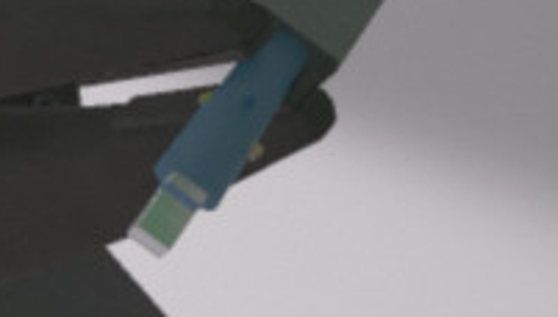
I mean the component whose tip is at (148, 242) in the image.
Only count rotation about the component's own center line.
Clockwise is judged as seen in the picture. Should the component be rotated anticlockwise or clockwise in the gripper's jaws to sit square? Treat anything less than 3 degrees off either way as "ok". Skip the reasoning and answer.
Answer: Clockwise

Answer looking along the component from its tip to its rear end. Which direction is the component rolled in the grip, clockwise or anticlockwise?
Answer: Anticlockwise
